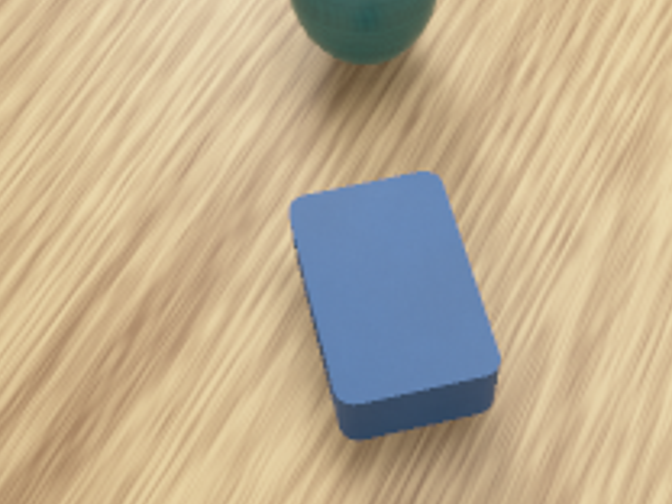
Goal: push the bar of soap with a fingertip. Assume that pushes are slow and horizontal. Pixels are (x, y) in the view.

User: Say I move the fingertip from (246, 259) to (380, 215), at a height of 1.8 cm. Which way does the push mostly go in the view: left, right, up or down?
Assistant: right

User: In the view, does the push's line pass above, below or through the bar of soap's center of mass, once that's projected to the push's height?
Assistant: Above it

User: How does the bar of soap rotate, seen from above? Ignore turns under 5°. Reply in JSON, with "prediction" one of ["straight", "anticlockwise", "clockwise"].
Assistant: {"prediction": "clockwise"}
